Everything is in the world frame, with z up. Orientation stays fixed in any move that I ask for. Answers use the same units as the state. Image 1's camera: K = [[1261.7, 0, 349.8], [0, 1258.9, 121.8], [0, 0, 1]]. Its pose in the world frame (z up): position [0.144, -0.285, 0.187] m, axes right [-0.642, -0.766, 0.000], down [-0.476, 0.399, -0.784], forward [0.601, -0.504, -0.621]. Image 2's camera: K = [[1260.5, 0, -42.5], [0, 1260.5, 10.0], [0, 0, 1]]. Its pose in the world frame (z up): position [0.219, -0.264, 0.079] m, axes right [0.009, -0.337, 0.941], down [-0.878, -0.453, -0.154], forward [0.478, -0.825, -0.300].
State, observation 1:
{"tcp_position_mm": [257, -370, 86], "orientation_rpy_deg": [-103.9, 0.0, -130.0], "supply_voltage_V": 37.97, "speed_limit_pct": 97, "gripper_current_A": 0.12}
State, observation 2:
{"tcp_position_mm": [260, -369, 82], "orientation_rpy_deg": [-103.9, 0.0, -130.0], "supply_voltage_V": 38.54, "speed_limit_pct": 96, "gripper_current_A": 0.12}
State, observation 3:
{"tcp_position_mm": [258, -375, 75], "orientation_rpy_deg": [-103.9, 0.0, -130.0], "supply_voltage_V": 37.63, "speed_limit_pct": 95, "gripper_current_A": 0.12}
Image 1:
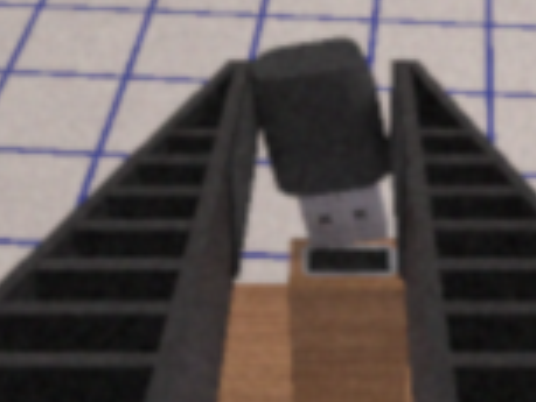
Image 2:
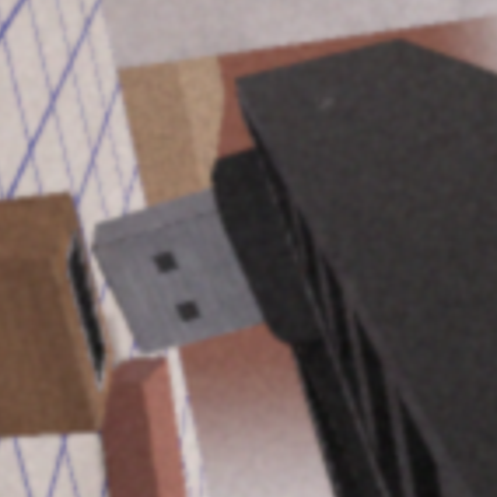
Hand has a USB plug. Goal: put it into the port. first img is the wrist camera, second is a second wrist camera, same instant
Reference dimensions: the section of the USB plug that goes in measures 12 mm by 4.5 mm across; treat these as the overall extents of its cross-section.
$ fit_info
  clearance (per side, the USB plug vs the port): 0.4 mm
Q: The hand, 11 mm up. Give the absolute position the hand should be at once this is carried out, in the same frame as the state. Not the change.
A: [258, -375, 86]
